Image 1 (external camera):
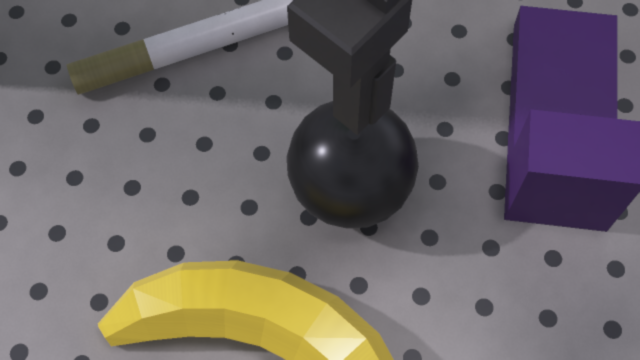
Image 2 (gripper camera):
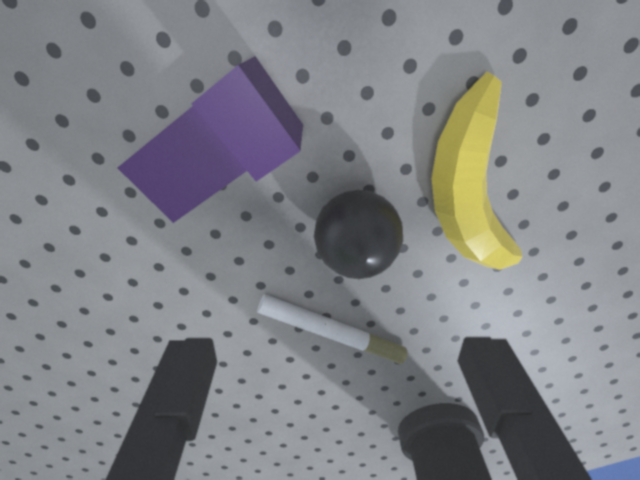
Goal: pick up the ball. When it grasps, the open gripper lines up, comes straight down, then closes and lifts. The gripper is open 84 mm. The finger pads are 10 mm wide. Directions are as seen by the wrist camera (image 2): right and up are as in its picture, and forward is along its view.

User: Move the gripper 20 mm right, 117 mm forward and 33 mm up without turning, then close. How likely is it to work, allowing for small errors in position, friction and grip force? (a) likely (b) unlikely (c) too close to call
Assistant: a
